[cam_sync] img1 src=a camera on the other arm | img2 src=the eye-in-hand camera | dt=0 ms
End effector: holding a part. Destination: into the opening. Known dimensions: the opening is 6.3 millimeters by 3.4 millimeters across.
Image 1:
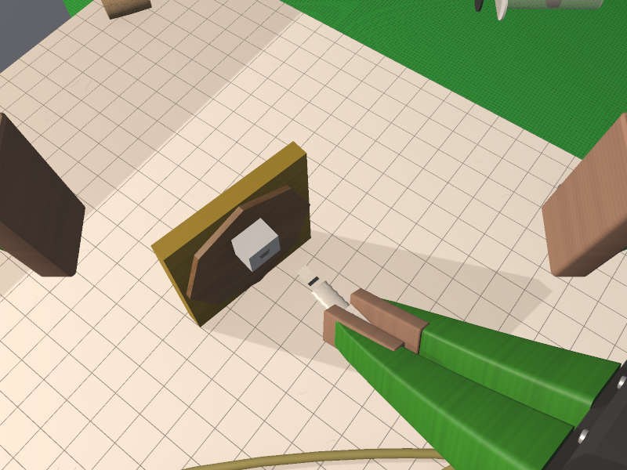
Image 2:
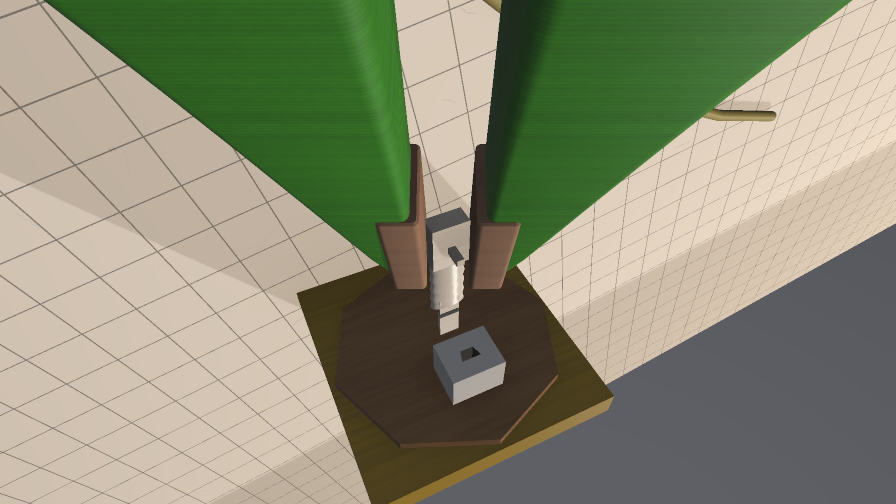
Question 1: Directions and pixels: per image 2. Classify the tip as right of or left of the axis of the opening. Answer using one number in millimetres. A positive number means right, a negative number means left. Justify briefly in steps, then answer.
Tip at (447, 327), opening at (469, 353)
Gap along the axis ≈ 17.7 mm
Pushed straight in, it lands at (447, 361)
Its miss has a component of 21.6 px left
Scale that way ≈ 3.24 px/mm
Offset = 21.6 / 3.24 = 6.7 mm
Final answer: -6.7

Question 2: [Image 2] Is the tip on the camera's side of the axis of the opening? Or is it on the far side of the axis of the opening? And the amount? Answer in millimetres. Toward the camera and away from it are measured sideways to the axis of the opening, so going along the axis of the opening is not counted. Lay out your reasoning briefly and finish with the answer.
Image 2: tip at (447, 327), opening at (469, 353)
Image 1: tip at (301, 269), opening at (265, 254)
Let g be the gap along the axis, d the offset away from image 2's camera, and s the offset to the right in image 2
s ≈ -6.7 mm
In image 2 it looks 6.8 mm out along the axis: 0.54 g + 0.84 d + 0.03 s = 6.8
In image 1 it looks 17.1 mm out along the axis: 0.92 g + 0.29 d - 0.26 s = 17.1
Solving: g = 17.6 mm, d = -3.0 mm
Final answer: Camera's side, 3.0 mm

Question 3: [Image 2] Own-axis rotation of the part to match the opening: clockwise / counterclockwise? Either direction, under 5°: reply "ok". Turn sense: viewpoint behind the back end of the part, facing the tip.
ok

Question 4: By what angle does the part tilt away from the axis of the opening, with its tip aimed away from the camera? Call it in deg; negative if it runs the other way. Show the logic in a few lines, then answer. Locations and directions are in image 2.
If it were straight, the part would be seen about 35° from end-on
It's seen about 35° from end-on
Its back end leans 35 - 35 = 0°
Final answer: 0

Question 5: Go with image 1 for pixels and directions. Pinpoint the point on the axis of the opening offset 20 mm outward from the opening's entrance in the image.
(292, 282)

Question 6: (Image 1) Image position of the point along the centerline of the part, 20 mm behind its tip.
(330, 299)

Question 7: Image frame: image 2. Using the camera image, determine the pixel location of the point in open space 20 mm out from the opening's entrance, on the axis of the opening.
(471, 314)

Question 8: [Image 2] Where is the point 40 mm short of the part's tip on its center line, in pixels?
(446, 226)

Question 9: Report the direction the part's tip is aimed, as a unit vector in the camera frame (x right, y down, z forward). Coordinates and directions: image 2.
[0.00, 0.68, 0.73]

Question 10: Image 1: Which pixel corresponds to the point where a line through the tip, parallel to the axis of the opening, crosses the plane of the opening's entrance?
(276, 245)
